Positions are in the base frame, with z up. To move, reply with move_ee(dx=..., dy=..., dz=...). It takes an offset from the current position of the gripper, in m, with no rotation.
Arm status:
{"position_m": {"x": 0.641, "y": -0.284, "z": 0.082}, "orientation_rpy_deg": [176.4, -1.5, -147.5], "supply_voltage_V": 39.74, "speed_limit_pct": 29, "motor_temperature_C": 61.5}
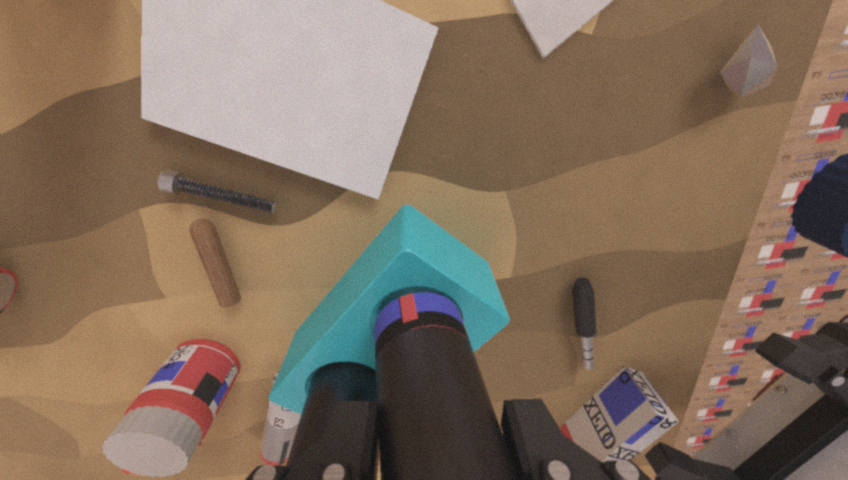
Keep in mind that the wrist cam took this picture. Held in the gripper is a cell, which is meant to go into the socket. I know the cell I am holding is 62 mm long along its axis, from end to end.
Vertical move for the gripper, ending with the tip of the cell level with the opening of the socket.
move_ee(dx=0.000, dy=0.000, dz=-0.006)
